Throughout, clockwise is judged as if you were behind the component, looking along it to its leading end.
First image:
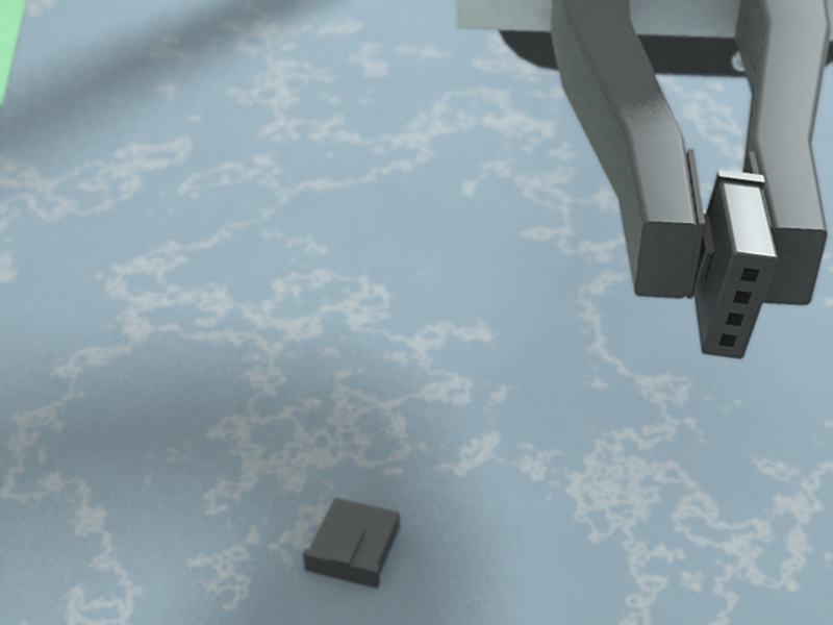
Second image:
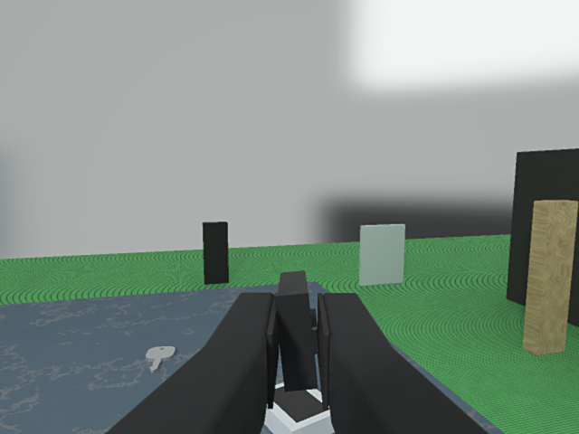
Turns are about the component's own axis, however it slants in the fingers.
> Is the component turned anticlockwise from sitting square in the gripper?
yes
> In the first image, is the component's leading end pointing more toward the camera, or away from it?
toward
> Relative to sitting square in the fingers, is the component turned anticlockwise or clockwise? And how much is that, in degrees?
anticlockwise, 6°
